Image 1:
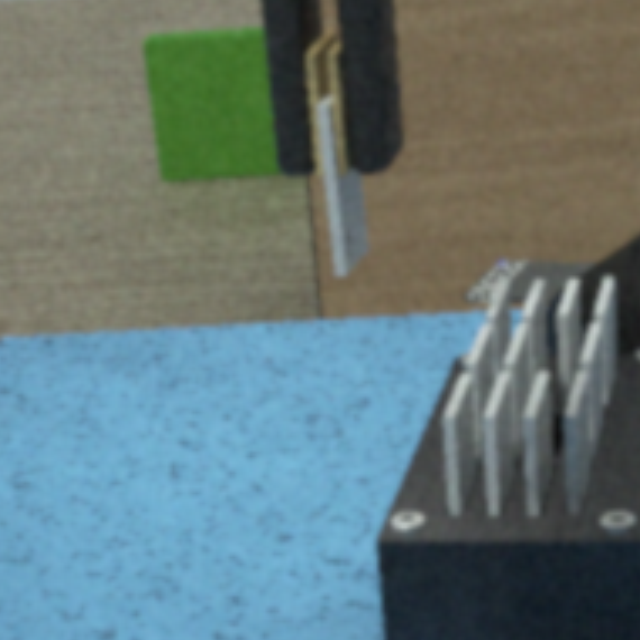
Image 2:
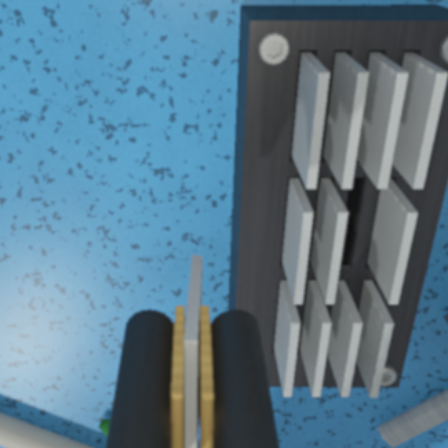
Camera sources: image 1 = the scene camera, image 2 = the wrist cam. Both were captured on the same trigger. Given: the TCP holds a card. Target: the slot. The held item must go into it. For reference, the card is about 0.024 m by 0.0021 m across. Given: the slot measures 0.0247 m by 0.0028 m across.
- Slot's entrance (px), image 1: (556, 433)
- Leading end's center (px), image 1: (352, 263)
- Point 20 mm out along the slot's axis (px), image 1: (553, 338)
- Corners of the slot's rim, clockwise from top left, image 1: (556, 411), (569, 411), (556, 455), (543, 455)
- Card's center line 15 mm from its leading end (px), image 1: (344, 185)
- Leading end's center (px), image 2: (196, 308)
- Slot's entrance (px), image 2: (350, 224)
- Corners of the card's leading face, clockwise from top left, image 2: (191, 254), (202, 255), (201, 356), (191, 356)
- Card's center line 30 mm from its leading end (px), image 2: (191, 397)
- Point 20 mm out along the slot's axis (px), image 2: (370, 262)
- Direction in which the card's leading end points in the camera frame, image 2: [0.05, -0.45, 0.89]
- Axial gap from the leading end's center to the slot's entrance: 36.7 mm
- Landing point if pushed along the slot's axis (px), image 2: (195, 230)
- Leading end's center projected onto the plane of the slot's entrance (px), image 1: (367, 437)
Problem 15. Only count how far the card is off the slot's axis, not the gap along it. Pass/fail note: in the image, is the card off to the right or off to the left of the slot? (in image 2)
Off to the left
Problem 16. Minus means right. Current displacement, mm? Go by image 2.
38.6 mm
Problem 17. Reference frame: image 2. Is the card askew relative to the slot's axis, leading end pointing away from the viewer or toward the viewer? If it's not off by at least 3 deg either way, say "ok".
Away
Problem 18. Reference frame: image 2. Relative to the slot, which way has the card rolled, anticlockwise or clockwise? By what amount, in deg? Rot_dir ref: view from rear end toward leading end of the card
0 deg
